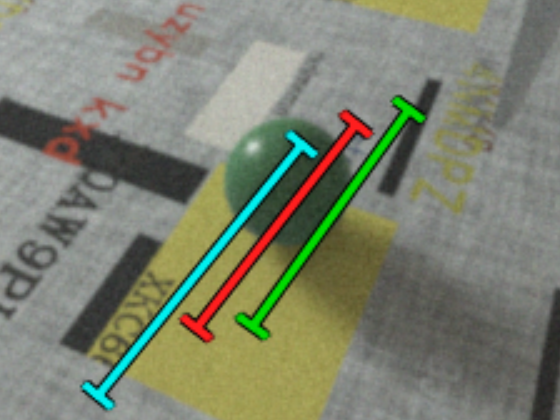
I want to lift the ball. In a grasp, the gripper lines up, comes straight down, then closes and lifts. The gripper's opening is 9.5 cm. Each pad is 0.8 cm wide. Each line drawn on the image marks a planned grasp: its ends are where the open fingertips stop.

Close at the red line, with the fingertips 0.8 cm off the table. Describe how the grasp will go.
It's held firmly, and lifts cleanly.
